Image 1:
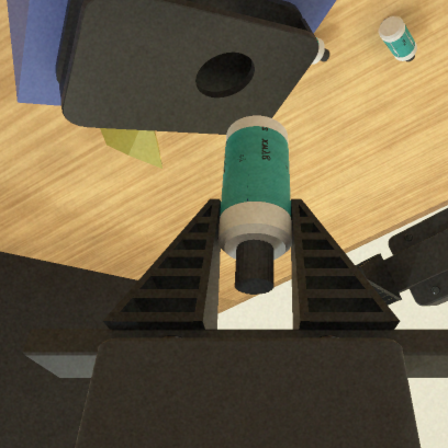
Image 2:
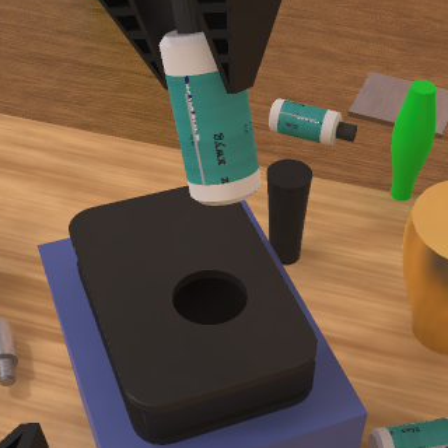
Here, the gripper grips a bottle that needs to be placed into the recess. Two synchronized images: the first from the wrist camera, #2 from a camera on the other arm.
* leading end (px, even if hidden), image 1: (257, 134)
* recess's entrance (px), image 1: (225, 76)
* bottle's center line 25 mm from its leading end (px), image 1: (256, 188)
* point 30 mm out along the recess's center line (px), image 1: (248, 130)
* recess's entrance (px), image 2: (209, 296)
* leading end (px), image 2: (226, 194)
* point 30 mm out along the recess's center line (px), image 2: (206, 230)
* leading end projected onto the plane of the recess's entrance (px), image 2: (228, 282)
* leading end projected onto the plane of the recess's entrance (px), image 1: (225, 60)
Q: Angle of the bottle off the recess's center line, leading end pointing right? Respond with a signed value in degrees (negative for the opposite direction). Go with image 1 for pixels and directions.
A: 17.5
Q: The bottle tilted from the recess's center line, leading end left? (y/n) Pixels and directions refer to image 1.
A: no
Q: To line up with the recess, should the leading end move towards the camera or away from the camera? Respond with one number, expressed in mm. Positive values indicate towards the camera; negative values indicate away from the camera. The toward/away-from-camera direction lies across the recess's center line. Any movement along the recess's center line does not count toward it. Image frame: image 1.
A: -8.9
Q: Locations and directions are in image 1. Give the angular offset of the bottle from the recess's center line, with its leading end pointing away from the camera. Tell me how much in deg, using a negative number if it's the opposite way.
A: 13.4
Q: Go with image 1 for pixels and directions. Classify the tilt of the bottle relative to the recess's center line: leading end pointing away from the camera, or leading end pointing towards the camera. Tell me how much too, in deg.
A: 13.4° away
